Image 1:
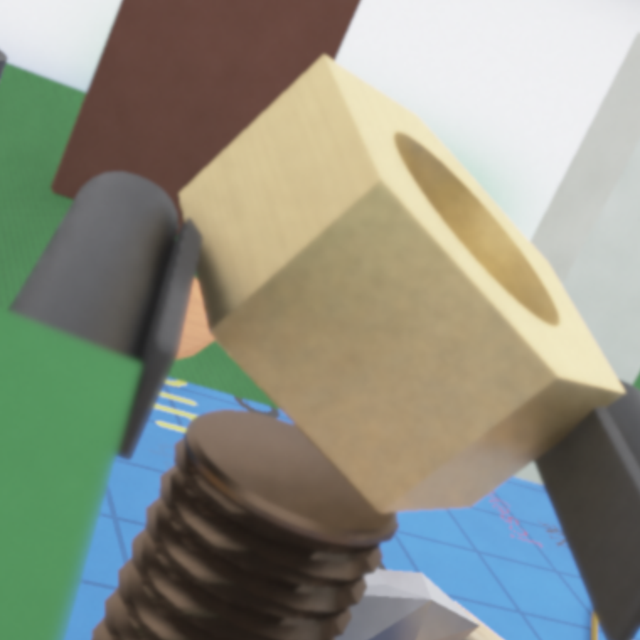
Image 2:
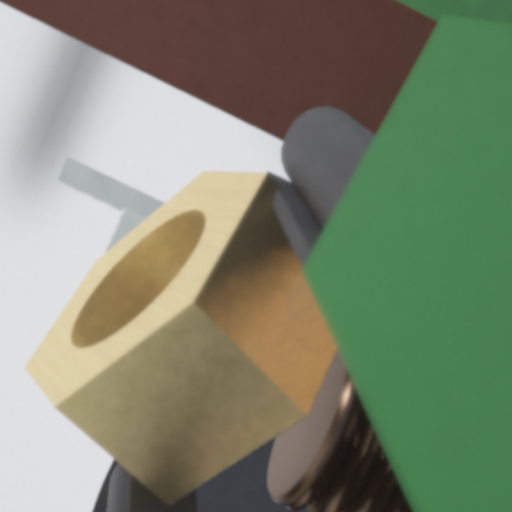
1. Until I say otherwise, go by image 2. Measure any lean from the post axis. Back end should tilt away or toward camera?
away
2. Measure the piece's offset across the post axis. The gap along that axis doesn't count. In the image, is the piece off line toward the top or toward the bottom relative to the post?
Toward the top
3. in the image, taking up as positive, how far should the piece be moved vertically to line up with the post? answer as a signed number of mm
-1.8 mm
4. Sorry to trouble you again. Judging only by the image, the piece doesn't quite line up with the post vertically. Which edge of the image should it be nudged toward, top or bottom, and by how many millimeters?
Bottom, 1.8 mm
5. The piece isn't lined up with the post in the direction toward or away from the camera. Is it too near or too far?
Too far
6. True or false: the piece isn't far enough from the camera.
False
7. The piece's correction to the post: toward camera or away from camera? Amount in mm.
Toward camera, 6.8 mm.
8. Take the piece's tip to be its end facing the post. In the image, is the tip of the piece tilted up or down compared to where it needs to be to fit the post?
down
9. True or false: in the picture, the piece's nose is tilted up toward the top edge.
False
